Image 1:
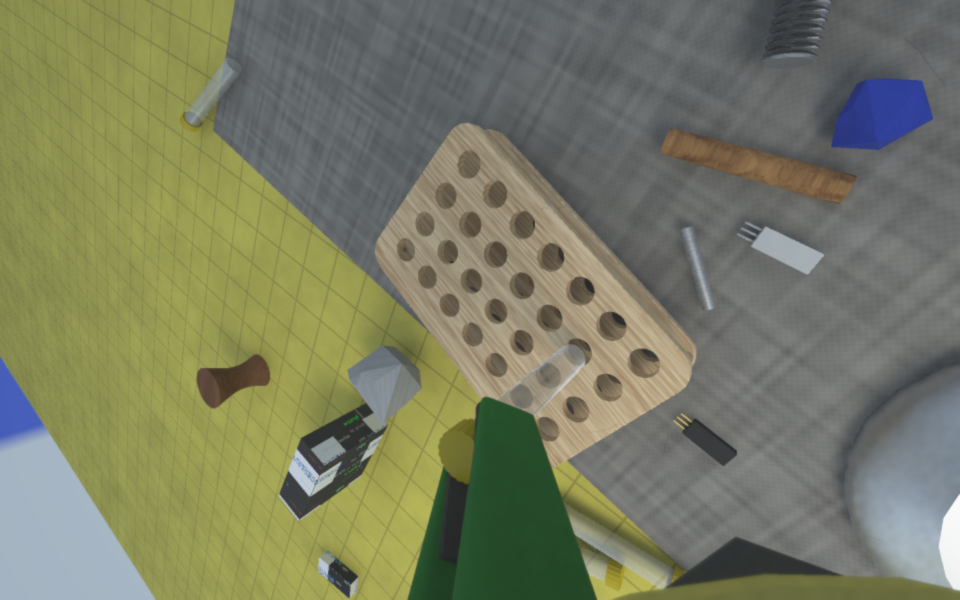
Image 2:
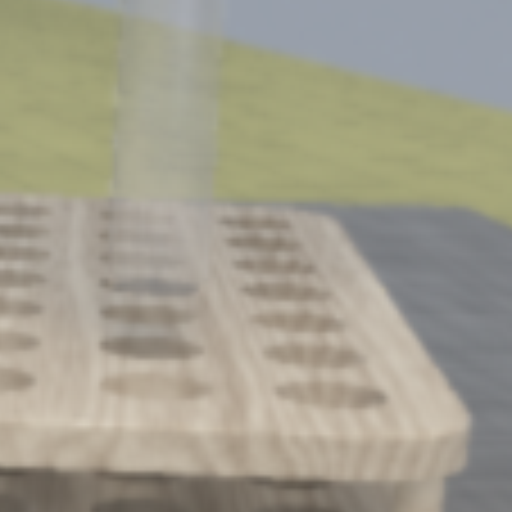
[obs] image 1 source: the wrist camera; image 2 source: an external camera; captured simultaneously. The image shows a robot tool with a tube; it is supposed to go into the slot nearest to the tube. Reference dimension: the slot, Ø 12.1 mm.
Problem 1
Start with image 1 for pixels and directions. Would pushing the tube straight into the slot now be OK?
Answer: Yes. It's lined up and straight, so guide it straight in.
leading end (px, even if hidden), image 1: (572,357)
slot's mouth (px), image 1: (577,352)
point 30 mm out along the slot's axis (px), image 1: (551,376)
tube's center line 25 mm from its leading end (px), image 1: (548,378)
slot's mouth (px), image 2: (151,347)
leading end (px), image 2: (156,287)
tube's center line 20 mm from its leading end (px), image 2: (166,111)
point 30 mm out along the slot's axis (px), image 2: (165,84)
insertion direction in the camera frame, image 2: [-0.07, 0.96, 0.26]
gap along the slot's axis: 0.007 m
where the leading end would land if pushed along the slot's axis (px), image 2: (153,347)
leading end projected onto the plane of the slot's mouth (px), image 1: (578,351)

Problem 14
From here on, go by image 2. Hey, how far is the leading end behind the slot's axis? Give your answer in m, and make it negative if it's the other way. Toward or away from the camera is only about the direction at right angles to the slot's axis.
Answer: 0.000
